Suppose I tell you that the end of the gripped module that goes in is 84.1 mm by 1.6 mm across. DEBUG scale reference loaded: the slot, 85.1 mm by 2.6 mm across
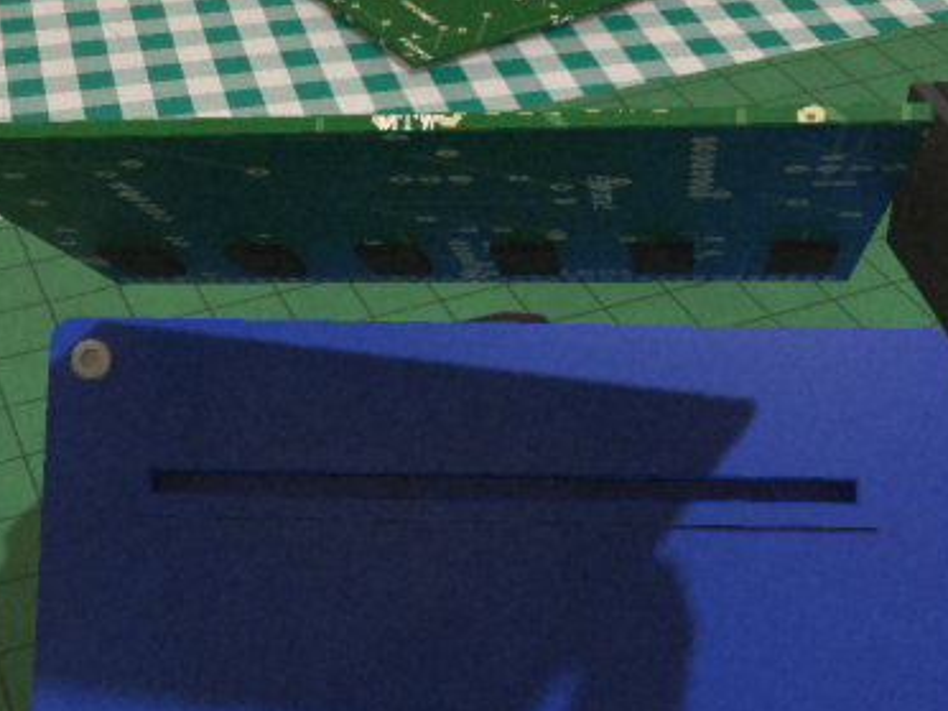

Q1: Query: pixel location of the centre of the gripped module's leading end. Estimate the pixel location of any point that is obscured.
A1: (468, 276)
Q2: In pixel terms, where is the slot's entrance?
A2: (503, 486)
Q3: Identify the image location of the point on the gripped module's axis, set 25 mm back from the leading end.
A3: (440, 229)
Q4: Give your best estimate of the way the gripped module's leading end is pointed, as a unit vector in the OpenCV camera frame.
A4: [0.17, 0.19, 0.97]
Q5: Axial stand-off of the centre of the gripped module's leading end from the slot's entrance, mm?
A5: Hard to tell when looking along the axis: probably 6 to 27 mm. A side view would settle it.
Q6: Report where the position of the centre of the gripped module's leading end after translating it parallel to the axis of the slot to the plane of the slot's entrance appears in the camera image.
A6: (463, 296)
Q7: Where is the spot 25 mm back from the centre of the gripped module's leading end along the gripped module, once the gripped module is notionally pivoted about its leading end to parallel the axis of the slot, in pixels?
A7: (480, 232)
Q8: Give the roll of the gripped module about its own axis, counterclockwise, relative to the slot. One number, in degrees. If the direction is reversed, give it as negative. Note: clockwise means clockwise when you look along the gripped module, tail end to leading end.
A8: -1
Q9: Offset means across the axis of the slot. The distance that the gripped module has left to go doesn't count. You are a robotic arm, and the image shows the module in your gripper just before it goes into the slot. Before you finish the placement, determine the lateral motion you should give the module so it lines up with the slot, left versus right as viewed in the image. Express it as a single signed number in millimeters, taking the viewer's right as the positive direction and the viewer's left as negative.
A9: +4.6 mm
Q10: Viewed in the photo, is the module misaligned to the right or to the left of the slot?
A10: Left
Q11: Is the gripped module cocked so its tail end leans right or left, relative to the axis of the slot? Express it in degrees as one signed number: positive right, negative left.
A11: -9
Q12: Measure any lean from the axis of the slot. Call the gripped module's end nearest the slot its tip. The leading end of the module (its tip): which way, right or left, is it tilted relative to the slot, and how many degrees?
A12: Right, 9°
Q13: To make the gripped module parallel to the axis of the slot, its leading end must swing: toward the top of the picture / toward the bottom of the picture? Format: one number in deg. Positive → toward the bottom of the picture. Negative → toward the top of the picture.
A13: -1
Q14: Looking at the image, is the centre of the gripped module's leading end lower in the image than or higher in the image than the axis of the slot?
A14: higher
